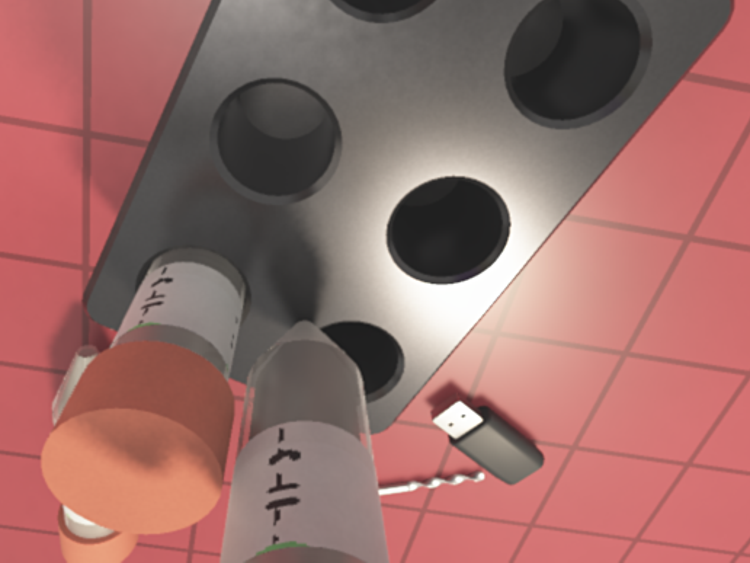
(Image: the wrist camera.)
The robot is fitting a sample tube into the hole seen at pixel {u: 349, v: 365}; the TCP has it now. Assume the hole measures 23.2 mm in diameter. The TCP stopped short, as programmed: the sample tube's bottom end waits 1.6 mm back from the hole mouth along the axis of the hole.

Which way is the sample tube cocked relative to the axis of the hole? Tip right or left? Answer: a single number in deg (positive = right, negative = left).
-1
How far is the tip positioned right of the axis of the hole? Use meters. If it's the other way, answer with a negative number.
-0.0102
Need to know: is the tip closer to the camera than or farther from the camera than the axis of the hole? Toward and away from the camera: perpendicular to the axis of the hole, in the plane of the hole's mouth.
closer
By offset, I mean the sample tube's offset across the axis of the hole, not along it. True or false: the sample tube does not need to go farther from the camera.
False
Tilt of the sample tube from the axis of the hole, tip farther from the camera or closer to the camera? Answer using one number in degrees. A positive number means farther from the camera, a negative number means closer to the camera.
5
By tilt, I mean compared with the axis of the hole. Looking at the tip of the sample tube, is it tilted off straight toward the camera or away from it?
Away
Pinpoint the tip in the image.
[304, 331]
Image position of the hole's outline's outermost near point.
[349, 325]
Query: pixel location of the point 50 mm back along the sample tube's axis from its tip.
[304, 522]
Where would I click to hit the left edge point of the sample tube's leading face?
[292, 332]
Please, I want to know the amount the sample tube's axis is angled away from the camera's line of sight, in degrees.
33 degrees
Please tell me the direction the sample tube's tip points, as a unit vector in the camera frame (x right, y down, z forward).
[0.00, -0.37, 0.93]
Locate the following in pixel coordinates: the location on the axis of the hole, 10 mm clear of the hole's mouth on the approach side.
[352, 395]
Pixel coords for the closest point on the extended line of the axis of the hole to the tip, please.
[350, 369]
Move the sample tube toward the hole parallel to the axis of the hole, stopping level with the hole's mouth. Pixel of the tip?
[304, 327]
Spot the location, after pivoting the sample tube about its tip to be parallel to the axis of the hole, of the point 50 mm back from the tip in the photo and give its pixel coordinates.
[298, 542]
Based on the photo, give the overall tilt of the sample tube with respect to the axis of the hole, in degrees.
5 degrees
